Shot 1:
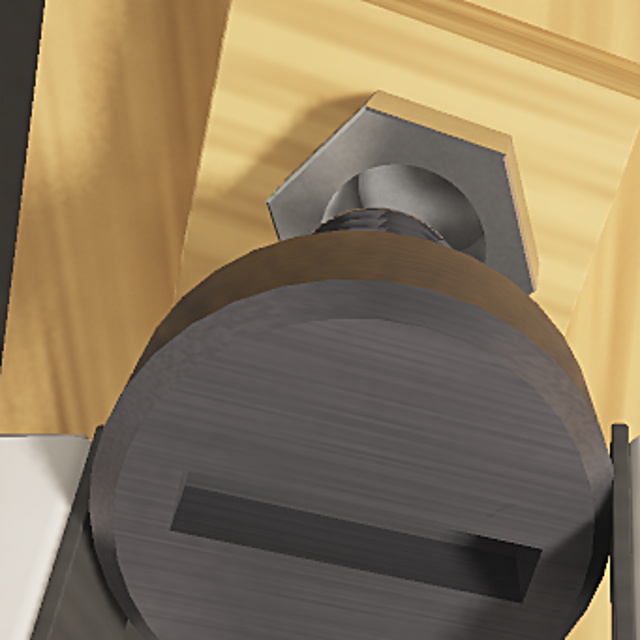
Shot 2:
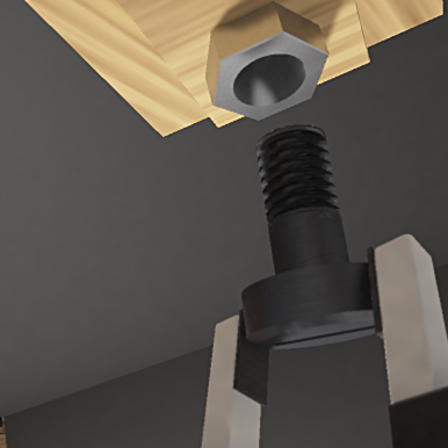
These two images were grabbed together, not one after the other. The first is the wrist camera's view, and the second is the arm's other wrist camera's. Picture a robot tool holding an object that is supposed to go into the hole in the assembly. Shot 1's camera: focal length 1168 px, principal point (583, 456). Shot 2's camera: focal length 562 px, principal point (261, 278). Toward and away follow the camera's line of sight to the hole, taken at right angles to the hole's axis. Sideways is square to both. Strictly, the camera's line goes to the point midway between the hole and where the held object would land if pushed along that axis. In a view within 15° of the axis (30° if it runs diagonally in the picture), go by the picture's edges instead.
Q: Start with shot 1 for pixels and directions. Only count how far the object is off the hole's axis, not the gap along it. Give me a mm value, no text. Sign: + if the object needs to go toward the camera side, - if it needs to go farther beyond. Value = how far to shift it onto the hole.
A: -1.2

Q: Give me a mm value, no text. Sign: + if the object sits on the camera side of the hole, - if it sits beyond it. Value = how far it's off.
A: 1.2

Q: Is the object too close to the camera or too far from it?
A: Too close

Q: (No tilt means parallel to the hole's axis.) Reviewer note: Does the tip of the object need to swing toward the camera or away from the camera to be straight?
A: The tip needs to swing 3.8° toward the camera.

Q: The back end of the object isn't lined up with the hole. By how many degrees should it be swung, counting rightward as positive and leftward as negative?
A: -6.8°

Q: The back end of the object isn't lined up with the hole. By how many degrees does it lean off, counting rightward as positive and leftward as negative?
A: +6.8°

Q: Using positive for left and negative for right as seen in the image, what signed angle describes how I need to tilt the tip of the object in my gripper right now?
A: -6.8°

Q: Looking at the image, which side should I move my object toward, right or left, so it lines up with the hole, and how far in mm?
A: Right, 0.7 mm

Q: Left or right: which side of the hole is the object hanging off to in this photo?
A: left
